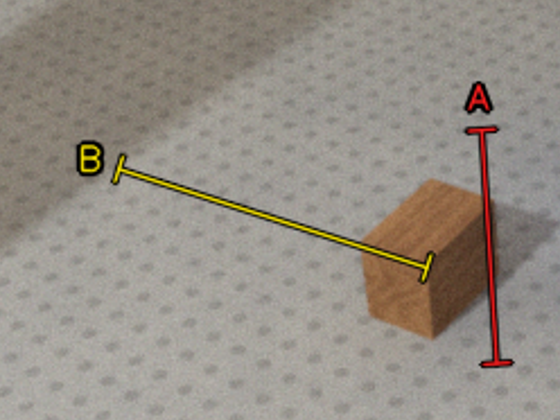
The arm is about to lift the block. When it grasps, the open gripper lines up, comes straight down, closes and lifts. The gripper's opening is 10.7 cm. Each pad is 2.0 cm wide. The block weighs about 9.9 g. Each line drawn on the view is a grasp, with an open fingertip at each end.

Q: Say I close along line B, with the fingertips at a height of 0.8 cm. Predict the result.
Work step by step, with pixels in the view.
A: Open fingertips: (118, 169) and (426, 267)
Way in: a finger hits the block at (442, 199).
Answer: A finger hits the block on the way in.
